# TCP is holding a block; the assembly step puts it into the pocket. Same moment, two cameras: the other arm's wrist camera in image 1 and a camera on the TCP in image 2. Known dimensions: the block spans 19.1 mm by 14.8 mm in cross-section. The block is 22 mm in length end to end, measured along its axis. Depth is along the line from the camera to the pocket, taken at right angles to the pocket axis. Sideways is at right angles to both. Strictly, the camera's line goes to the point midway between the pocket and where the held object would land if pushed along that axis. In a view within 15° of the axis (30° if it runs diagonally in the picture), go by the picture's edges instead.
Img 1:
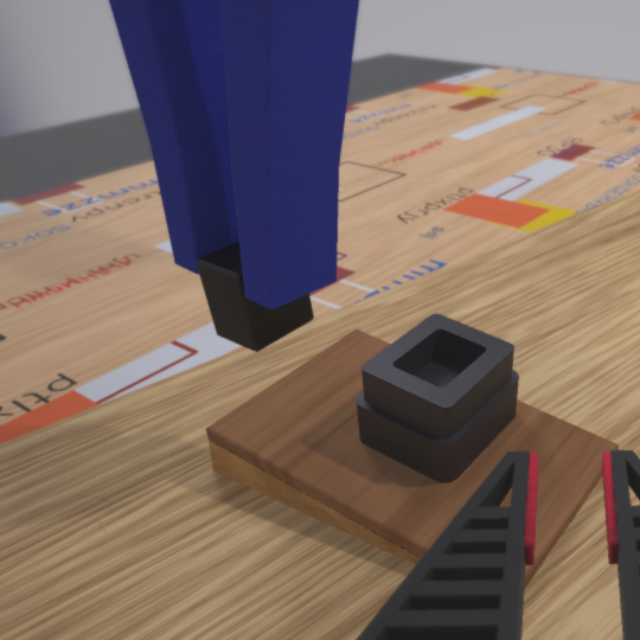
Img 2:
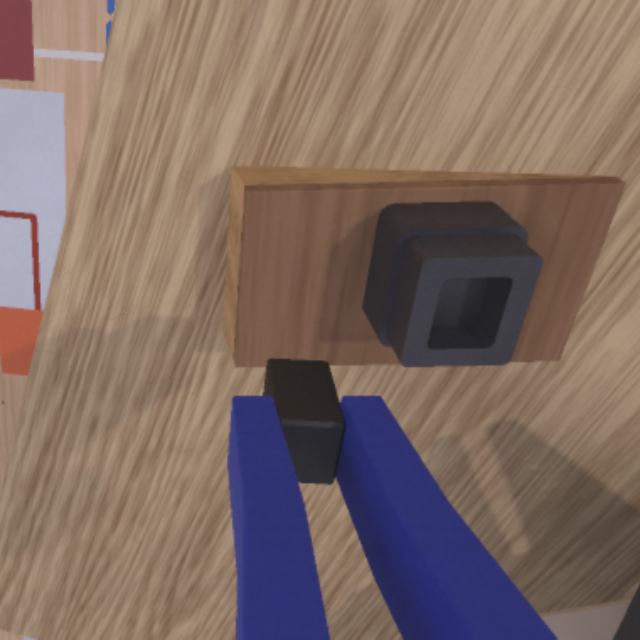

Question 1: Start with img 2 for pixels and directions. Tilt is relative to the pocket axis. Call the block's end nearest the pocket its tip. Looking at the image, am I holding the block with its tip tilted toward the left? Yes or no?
No
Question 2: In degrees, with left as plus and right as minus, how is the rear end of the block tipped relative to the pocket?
+4°
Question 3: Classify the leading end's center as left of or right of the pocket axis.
Left
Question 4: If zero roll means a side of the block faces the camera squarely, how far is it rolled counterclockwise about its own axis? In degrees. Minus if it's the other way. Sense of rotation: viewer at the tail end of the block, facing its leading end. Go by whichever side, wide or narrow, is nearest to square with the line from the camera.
-15
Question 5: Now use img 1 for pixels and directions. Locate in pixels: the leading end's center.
(267, 328)
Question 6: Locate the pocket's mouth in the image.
(440, 356)
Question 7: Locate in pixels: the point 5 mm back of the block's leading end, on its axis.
(263, 311)
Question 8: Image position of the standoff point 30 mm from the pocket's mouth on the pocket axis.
(440, 256)
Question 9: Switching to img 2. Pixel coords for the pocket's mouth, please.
(468, 314)
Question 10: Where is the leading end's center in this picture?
(293, 387)
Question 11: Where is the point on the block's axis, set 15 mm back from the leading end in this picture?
(302, 432)
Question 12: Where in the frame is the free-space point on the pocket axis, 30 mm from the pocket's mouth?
(537, 403)
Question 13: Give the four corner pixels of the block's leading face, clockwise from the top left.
(270, 358), (324, 361), (315, 414), (263, 411)
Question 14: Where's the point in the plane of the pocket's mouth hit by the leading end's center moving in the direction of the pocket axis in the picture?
(290, 379)
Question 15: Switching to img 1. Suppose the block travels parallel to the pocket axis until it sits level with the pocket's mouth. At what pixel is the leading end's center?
(268, 337)
